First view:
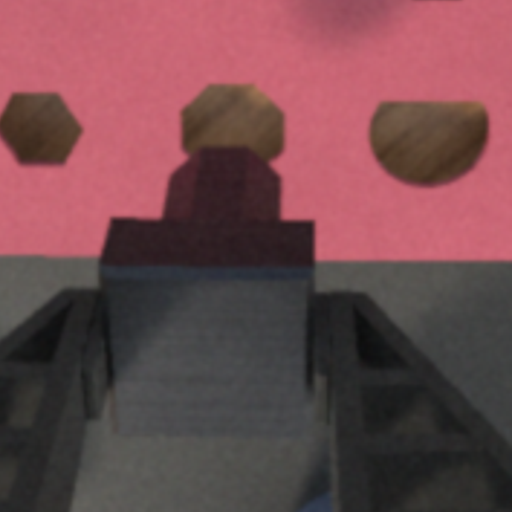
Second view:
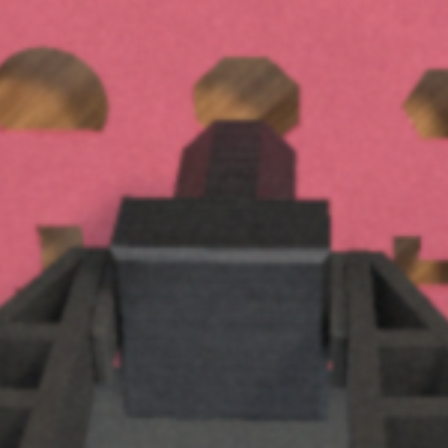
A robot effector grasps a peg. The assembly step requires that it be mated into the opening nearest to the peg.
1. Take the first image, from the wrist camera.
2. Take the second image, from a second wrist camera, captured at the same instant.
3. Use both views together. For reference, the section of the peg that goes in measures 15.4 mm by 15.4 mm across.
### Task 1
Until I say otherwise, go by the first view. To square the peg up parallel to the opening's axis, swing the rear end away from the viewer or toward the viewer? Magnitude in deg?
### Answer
Toward, 0.2°
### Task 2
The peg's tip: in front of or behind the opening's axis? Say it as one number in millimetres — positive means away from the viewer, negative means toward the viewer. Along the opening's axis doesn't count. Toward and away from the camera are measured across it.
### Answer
0
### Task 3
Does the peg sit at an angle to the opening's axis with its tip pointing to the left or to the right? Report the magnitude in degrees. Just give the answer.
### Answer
Left, 0.2°
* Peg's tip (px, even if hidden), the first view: (226, 193)
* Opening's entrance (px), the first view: (232, 131)
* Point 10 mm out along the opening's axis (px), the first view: (229, 160)
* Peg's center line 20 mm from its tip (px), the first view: (218, 268)
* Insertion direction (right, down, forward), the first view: [0.01, -0.39, 0.92]
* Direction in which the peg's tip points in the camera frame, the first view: [0.01, -0.39, 0.92]
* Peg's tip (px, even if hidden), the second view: (239, 168)
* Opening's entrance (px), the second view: (246, 105)
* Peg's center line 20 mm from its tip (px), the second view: (231, 246)
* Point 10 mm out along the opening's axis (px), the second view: (243, 136)
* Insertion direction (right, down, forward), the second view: [0.01, -0.39, 0.92]
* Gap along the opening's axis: 20 mm
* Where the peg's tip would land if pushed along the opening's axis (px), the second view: (246, 104)
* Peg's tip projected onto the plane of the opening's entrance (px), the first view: (233, 133)
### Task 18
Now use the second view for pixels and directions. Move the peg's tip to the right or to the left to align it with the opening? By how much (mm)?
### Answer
0 mm
